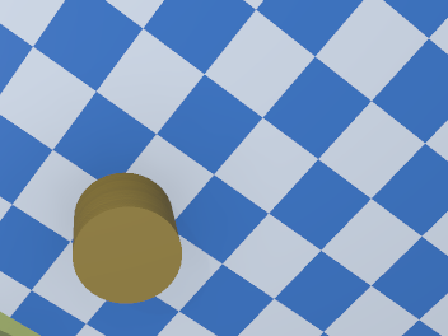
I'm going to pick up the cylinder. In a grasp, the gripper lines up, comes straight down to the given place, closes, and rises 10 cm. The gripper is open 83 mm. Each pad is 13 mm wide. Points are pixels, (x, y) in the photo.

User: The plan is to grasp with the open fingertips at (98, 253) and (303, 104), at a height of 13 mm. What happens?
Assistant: A finger hits the cylinder on the way in.
